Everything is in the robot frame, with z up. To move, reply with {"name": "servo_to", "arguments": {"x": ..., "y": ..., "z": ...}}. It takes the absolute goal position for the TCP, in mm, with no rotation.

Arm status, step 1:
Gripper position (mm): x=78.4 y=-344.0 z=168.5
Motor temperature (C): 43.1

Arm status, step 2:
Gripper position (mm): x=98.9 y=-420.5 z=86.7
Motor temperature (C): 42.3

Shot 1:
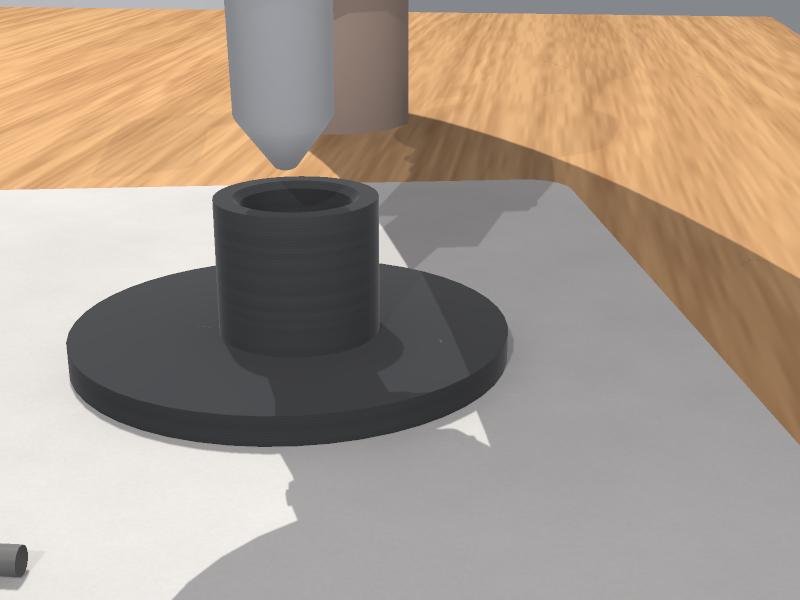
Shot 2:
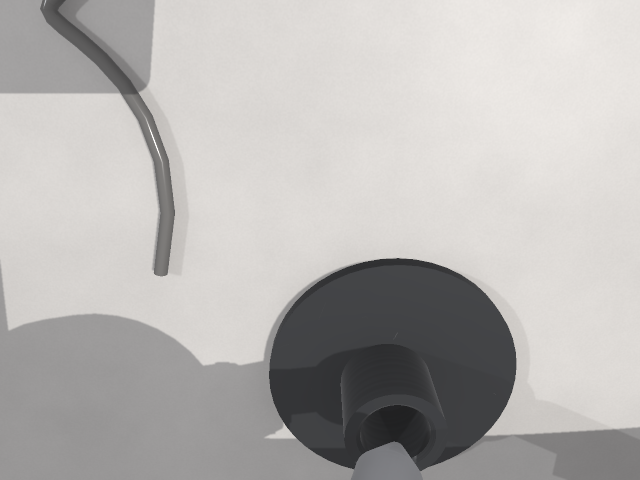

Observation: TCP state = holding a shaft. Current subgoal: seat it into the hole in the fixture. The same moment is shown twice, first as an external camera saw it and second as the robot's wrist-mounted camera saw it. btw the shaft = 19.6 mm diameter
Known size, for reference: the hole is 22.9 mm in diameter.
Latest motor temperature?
42.3 C
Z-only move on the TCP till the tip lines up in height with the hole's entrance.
{"name": "servo_to", "arguments": {"x": 98.9, "y": -420.5, "z": 79.9}}
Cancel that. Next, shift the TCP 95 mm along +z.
{"name": "servo_to", "arguments": {"x": 98.9, "y": -420.5, "z": 181.7}}
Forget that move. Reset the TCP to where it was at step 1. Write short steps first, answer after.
Now at x=98.9 y=-420.5 z=86.7
Move by x=-20.5 y=76.5 z=81.8
x: 98.9 - 20.5 = 78.4
y: -420.5 + 76.5 = -344.0
z: 86.7 + 81.8 = 168.5
Answer: {"name": "servo_to", "arguments": {"x": 78.4, "y": -344.0, "z": 168.5}}
